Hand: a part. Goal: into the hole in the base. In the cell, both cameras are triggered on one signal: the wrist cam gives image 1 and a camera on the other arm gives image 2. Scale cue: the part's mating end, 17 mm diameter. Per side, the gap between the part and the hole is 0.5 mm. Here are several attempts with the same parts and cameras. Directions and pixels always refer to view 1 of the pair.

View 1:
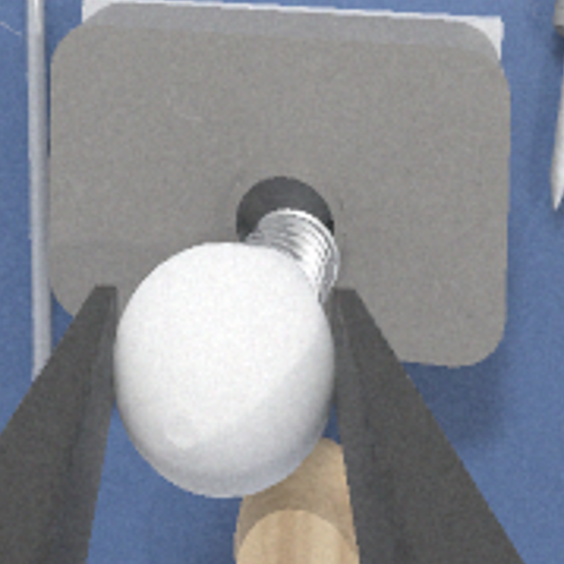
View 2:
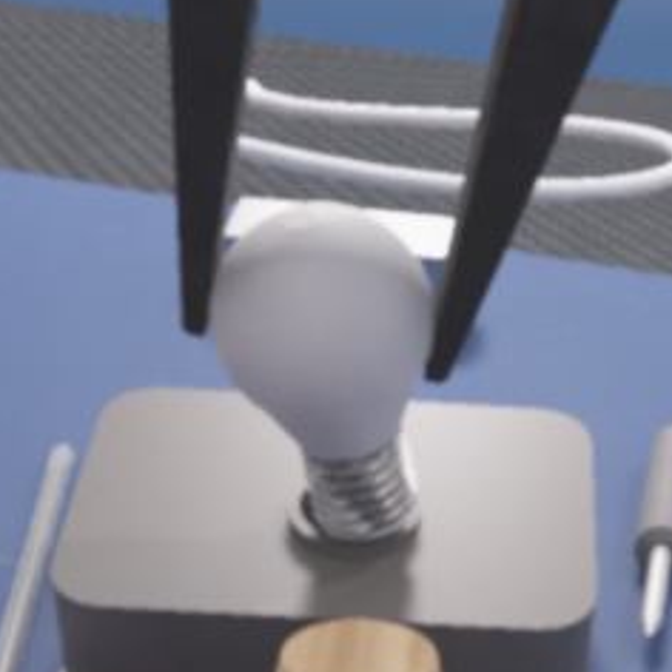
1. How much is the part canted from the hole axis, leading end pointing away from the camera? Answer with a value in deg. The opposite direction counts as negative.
-3.1

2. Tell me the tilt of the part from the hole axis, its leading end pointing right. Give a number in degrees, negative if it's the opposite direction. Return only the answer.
+10.2

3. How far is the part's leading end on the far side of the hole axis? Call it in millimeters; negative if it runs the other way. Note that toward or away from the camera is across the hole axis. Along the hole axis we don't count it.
+3.3
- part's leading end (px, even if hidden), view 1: [296, 252]

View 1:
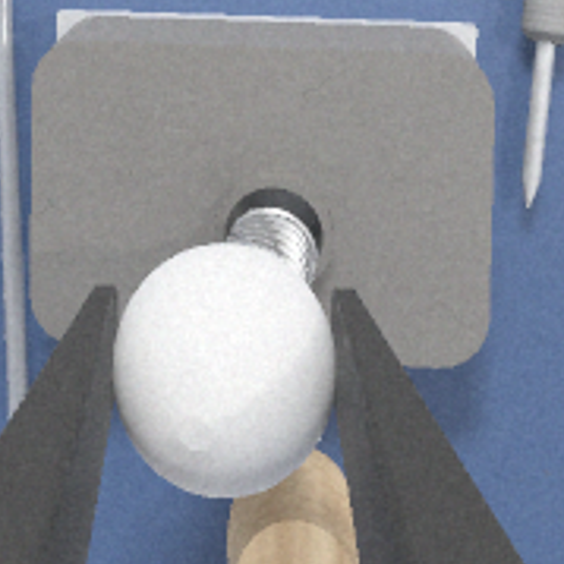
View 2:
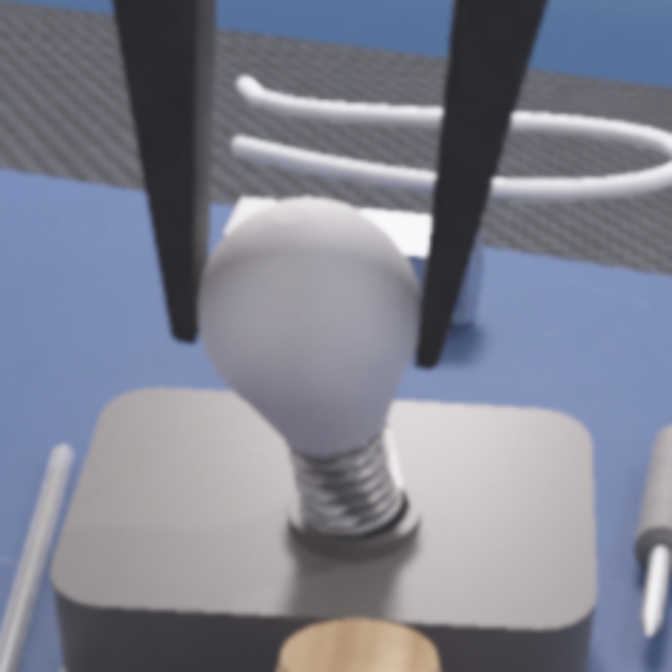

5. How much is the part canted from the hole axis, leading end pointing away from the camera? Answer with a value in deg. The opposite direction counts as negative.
-1.1

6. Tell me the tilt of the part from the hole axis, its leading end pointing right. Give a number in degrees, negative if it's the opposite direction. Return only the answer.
+9.8

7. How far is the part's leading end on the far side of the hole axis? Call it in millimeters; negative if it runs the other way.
+2.0
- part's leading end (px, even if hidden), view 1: [272, 250]

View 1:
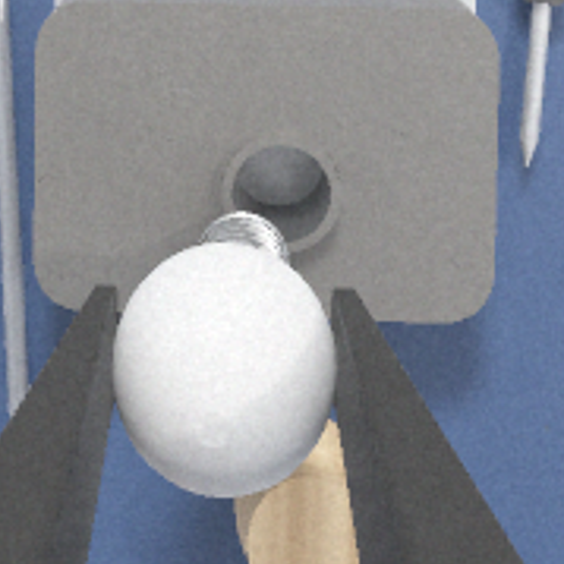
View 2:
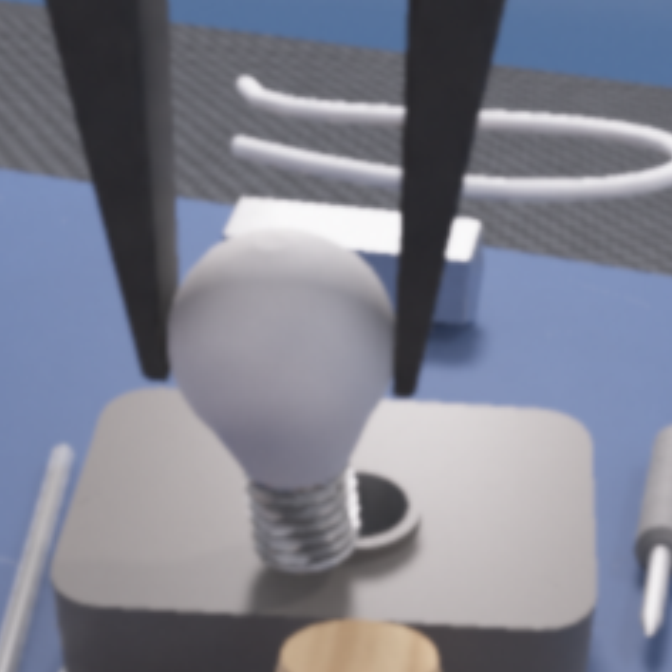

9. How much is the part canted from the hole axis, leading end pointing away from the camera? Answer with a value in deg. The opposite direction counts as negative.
+1.3

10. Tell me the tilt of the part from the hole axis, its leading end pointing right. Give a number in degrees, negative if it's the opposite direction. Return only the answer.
+4.2

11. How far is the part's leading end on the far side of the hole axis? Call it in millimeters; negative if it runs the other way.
+10.9
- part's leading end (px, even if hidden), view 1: [243, 255]

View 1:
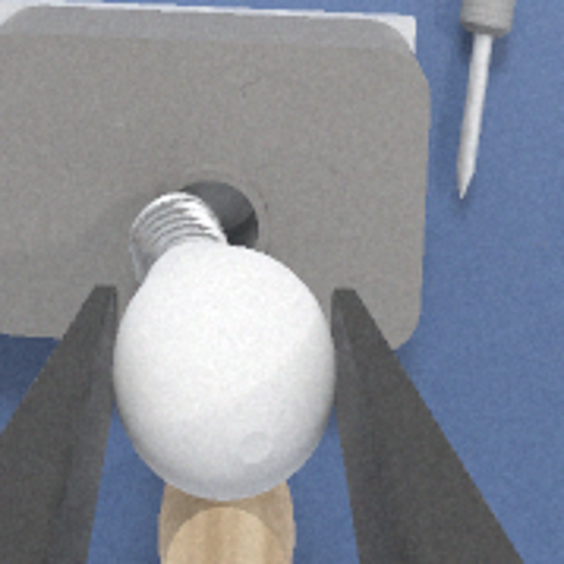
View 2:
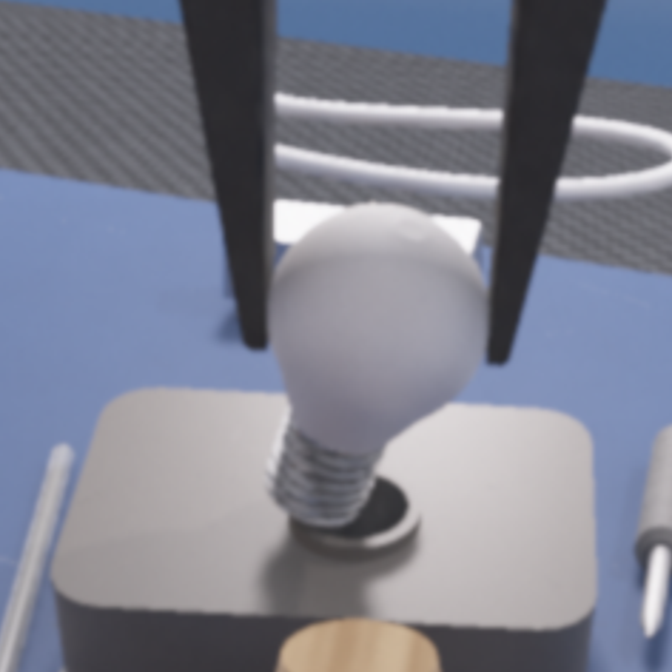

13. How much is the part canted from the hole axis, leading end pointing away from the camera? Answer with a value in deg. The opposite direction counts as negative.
-2.3

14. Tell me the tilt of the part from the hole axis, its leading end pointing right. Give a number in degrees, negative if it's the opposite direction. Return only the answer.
-16.6

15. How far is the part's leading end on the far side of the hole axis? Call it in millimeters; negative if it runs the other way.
+0.9
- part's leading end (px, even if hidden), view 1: [173, 233]

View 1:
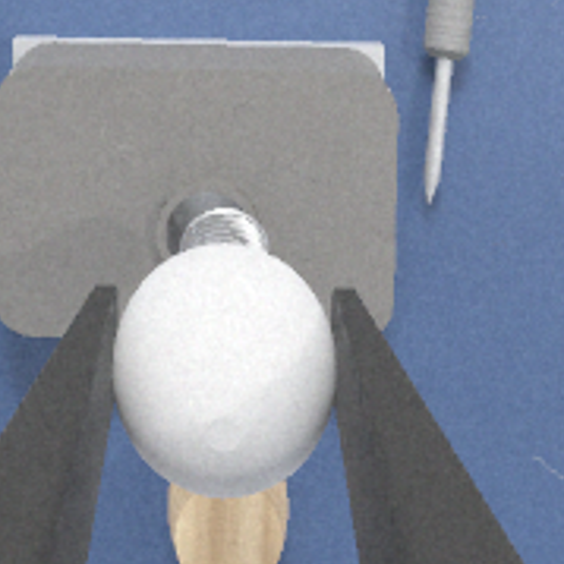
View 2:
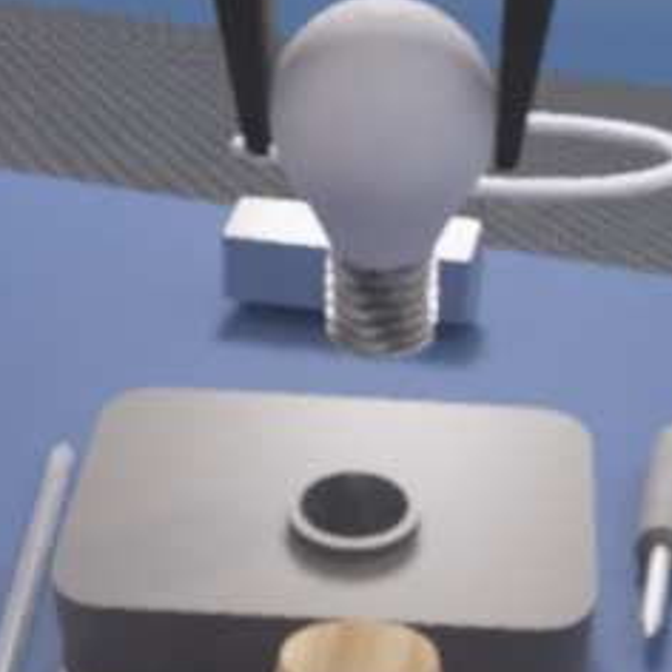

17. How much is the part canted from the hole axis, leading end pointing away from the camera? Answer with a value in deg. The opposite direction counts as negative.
+0.4

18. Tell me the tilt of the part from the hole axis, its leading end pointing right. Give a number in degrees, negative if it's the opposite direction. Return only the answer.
0.0

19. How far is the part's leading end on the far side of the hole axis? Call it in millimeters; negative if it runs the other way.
-9.4
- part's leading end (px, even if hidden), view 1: [224, 250]
